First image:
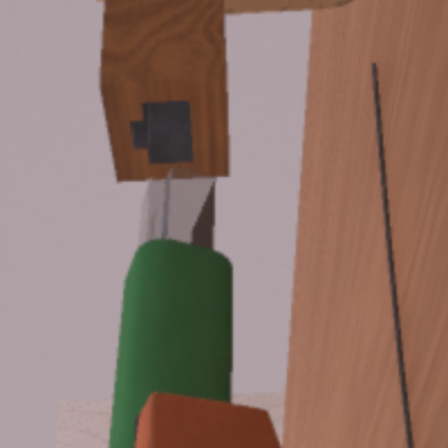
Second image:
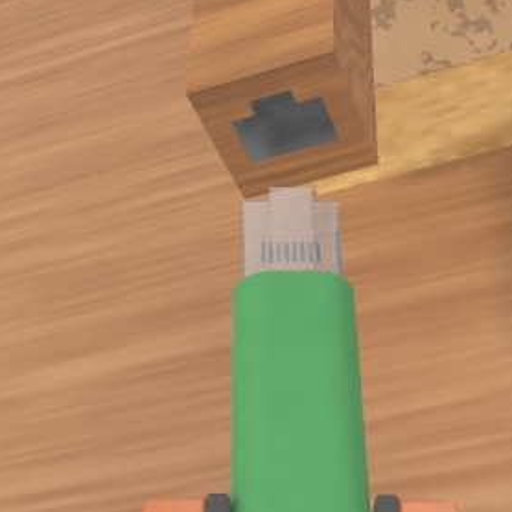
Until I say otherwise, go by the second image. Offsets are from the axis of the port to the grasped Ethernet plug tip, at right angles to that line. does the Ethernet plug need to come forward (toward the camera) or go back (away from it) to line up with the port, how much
forward, 1.9 mm
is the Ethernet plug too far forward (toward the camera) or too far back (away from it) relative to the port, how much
too far back, 1.9 mm
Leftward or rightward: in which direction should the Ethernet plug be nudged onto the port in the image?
Leftward
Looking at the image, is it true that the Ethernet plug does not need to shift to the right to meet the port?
Yes
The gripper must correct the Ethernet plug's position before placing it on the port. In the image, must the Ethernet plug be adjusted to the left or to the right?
To the left
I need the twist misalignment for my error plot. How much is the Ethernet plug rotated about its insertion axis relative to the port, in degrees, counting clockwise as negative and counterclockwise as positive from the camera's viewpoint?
-21°
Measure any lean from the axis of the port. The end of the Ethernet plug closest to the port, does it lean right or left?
It leans left.
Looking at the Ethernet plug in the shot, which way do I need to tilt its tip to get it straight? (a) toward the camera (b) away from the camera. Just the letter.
a
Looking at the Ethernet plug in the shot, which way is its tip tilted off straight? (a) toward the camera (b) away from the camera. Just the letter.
b
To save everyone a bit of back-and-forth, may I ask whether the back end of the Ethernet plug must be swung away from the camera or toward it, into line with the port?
Away
